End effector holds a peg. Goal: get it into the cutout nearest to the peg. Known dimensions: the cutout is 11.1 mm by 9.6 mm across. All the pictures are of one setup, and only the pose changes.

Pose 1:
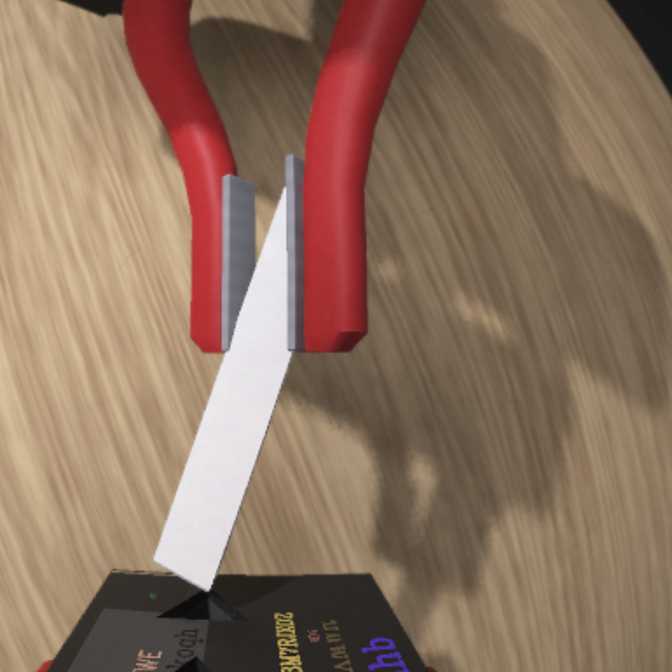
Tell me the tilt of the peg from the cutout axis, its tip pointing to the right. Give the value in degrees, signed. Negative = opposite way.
-19.2

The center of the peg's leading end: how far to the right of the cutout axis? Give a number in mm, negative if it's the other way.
-1.5

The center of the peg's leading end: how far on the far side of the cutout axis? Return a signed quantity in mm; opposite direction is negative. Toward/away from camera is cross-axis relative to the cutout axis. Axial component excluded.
0.1
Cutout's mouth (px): [204, 607]
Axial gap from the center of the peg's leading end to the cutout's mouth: 4.1 mm

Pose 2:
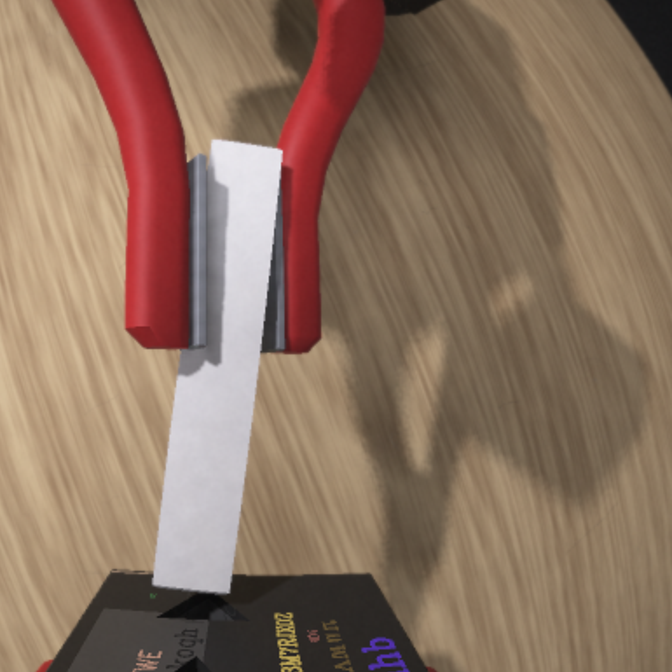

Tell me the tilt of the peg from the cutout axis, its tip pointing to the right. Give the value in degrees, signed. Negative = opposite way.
-7.1

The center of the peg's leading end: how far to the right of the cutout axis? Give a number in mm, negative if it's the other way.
-1.7

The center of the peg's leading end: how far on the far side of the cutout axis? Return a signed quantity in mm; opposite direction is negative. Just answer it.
0.2
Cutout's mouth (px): [204, 607]
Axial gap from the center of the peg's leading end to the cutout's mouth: 3.0 mm
